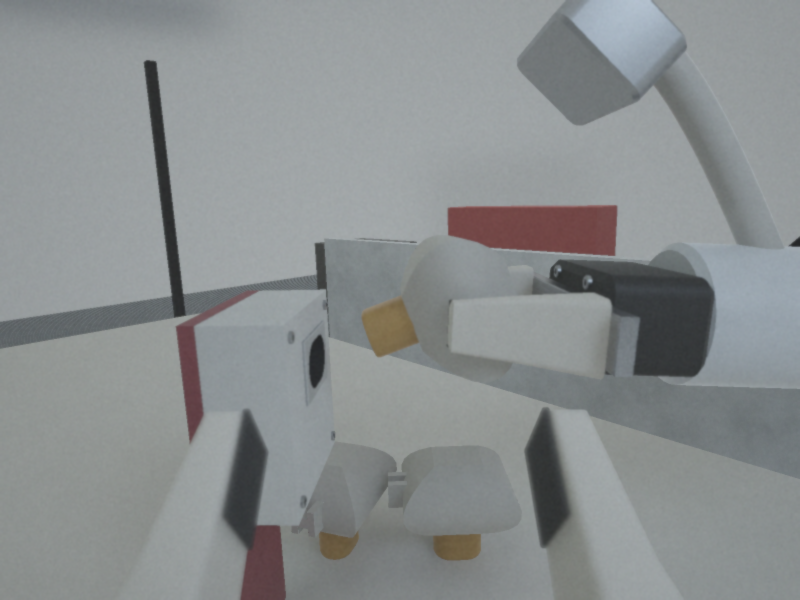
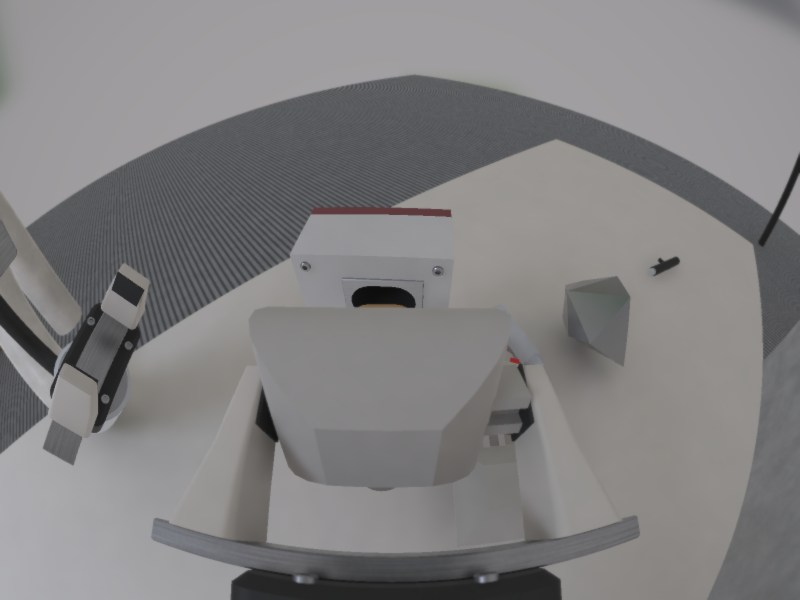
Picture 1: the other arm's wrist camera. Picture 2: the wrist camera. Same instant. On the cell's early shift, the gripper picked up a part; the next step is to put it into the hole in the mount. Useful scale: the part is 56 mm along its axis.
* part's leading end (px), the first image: (370, 333)
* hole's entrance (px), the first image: (317, 360)
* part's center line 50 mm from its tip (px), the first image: (492, 286)
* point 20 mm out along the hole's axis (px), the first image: (368, 360)
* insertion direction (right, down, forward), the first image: [-1.00, 0.02, 0.08]
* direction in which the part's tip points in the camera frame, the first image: [-0.93, 0.36, 0.03]
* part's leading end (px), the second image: (382, 326)
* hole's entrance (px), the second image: (383, 302)
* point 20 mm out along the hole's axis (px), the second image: (377, 342)
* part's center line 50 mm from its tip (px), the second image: (379, 442)
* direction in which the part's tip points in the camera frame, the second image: [-0.02, -0.45, 0.89]
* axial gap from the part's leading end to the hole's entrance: 20.6 mm
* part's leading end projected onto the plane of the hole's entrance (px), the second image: (388, 285)
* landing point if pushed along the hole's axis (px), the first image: (317, 334)
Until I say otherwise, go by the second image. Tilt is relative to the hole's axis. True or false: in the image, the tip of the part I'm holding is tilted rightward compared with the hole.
False
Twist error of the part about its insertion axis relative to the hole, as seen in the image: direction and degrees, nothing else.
clockwise 1.8°
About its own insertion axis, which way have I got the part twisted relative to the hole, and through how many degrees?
Clockwise, through 1.8 degrees.
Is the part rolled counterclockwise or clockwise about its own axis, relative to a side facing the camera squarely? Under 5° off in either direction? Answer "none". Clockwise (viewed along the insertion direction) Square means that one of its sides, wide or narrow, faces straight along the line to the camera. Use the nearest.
none
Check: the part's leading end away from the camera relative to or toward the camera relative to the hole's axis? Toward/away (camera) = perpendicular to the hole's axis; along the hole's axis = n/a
toward
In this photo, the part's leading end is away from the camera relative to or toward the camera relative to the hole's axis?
toward
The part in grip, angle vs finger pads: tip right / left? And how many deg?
left, 0.7°
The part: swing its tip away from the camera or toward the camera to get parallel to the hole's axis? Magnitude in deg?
toward, 20.0°
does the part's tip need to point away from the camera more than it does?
no
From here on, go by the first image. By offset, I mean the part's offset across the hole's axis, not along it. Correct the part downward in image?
Yes
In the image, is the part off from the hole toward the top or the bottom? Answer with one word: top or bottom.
top
